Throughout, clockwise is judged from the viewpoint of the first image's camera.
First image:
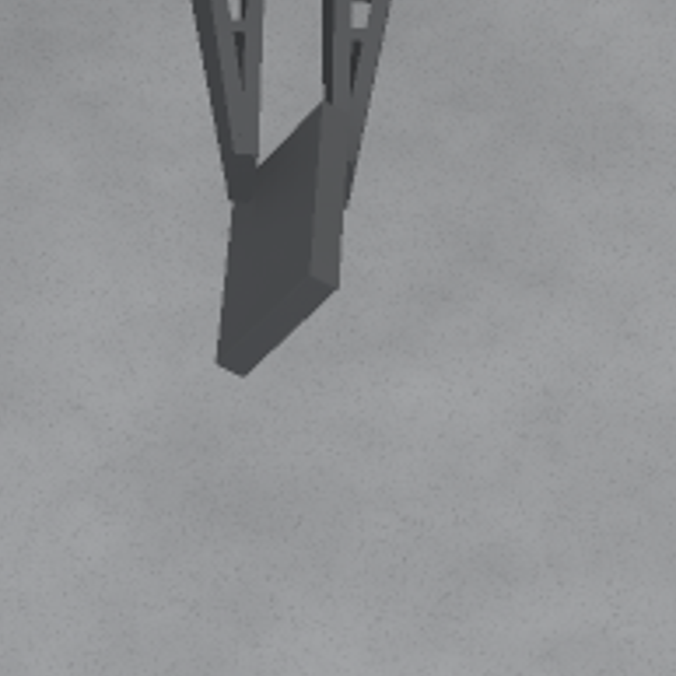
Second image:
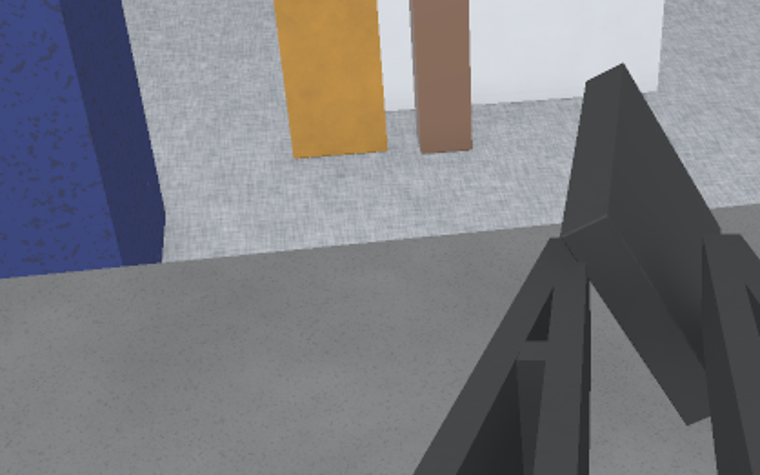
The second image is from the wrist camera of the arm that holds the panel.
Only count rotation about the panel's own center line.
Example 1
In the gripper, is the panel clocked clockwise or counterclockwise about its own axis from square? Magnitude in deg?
28° clockwise
